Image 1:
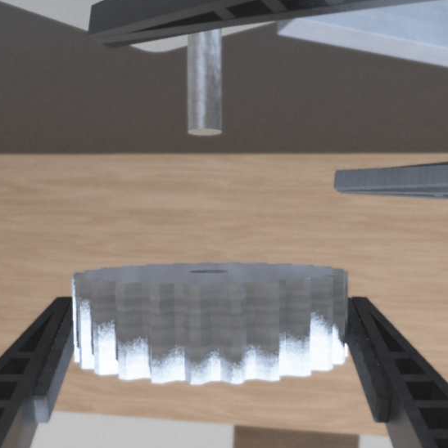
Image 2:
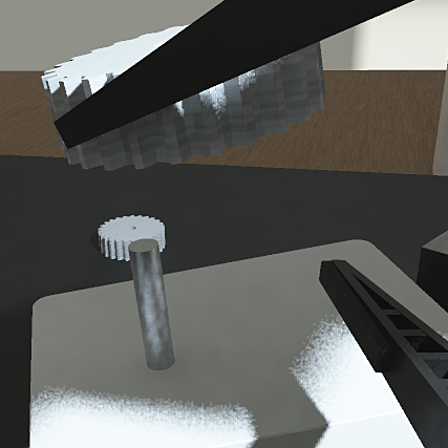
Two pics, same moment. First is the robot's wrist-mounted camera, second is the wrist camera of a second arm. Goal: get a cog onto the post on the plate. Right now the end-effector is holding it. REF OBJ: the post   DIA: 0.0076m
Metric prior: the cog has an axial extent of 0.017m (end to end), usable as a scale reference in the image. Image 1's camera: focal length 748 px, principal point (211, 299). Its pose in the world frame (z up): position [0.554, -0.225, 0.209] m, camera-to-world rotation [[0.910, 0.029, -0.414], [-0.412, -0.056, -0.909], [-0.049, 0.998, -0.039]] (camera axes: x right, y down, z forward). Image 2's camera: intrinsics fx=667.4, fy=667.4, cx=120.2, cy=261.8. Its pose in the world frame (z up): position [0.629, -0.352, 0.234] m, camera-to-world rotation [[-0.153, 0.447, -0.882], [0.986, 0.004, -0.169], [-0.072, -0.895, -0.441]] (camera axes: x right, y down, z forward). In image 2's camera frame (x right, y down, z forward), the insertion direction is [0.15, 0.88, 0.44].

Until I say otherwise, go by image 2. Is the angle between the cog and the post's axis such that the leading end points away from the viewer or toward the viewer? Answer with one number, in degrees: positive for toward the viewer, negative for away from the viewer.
2
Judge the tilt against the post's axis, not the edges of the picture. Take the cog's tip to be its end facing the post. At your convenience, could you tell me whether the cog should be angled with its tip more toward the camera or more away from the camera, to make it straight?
Away
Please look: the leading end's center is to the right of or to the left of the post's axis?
right
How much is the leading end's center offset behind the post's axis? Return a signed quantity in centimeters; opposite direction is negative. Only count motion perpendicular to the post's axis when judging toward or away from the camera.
-1.0
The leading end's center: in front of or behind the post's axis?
in front
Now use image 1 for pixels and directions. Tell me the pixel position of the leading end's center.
(209, 271)
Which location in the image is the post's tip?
(204, 132)
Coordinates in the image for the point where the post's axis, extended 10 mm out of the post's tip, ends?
(204, 176)
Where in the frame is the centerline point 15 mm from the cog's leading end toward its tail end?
(210, 344)
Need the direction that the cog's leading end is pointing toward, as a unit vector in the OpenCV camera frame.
[-0.01, -0.99, -0.12]
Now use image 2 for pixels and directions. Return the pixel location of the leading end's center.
(190, 123)
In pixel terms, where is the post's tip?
(143, 245)
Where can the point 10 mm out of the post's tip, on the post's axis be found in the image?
(137, 207)
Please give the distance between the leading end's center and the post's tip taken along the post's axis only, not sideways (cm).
3.1 cm
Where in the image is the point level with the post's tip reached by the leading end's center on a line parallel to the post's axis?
(204, 256)
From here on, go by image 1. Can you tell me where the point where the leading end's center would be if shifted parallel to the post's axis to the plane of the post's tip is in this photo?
(209, 114)
